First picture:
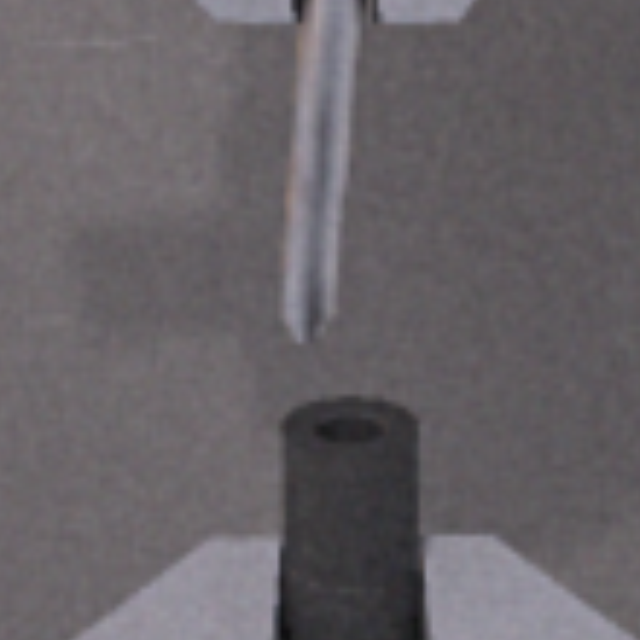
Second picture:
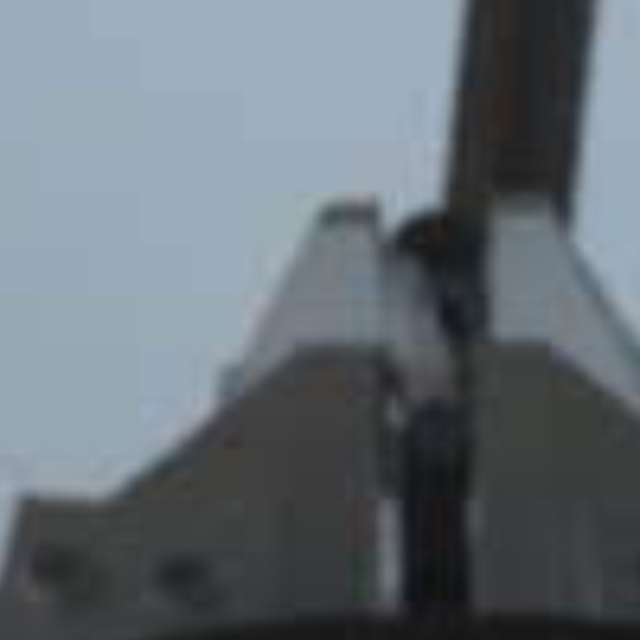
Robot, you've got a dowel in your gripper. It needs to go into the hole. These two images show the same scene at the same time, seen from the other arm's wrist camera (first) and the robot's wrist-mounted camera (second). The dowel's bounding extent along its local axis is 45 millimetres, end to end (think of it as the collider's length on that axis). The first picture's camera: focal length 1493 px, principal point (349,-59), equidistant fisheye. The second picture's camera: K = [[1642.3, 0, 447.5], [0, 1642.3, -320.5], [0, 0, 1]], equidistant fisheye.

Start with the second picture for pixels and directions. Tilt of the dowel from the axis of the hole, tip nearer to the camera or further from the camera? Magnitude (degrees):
0.7° further
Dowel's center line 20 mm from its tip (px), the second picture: (410,331)
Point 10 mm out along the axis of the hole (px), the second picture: (436,353)
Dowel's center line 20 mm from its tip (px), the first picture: (322,132)
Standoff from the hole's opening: 5.0 mm
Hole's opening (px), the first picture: (350,425)
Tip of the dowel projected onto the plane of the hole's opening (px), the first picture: (306,389)
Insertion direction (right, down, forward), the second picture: [-0.02, 0.05, 1.00]
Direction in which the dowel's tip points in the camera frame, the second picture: [-0.11, 0.06, 0.99]
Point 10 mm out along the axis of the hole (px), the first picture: (349,321)
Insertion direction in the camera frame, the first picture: [0.01, 0.99, 0.13]

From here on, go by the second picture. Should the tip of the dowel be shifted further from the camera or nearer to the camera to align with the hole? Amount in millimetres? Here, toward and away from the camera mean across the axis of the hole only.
7.6 mm further
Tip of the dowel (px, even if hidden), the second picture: (394,271)
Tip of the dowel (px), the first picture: (305,340)
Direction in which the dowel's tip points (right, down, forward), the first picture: [-0.08, 0.99, 0.12]
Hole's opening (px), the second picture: (435,323)
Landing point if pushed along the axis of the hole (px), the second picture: (395,258)

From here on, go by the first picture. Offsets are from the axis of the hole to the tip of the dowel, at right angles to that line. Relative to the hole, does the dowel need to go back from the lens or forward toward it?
Forward toward the lens, 8.0 mm.

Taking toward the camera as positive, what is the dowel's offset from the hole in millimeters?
-8.0 mm
